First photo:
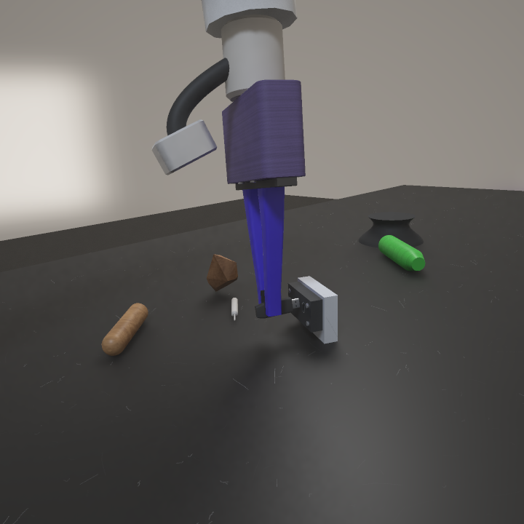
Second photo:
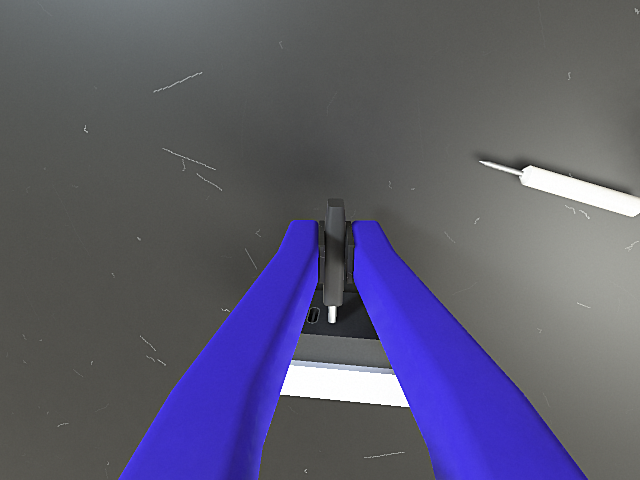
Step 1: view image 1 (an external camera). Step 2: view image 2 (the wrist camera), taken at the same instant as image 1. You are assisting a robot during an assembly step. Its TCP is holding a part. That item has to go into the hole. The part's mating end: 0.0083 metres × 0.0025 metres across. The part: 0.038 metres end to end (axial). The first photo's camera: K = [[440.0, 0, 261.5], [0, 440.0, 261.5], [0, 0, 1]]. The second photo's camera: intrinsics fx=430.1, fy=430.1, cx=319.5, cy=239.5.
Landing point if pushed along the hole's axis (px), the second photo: (331, 320)
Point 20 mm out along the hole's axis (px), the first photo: (280, 311)
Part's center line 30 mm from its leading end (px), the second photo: (335, 227)
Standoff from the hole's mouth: 1.3 mm
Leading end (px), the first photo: (299, 302)
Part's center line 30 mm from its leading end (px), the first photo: (265, 310)
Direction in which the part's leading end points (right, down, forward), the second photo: [-0.02, 0.94, 0.35]

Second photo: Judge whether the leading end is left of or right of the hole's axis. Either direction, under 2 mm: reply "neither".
Right

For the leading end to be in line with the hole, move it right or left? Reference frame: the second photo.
Left
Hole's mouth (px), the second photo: (313, 315)

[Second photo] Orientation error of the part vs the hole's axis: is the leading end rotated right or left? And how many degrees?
Left, 0.7 deg

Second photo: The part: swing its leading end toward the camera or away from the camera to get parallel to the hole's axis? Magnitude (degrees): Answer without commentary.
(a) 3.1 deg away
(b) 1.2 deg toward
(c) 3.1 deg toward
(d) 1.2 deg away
a
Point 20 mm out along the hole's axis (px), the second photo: (313, 260)
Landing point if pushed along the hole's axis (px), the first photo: (300, 302)
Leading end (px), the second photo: (331, 316)
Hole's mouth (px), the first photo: (303, 307)

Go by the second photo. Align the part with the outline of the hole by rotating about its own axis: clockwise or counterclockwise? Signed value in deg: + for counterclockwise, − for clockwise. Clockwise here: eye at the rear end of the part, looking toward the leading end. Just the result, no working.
-6.9

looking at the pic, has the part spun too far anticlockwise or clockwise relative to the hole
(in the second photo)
anticlockwise

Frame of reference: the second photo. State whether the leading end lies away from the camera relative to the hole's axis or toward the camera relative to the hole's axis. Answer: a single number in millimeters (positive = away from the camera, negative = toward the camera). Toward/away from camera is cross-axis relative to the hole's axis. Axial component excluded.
-2.8

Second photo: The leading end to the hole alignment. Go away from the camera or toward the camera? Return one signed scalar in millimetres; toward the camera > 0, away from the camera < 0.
-2.8

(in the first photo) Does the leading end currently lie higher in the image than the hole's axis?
Yes

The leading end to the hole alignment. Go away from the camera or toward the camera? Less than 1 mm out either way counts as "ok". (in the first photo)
Toward

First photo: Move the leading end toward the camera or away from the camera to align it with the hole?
Toward
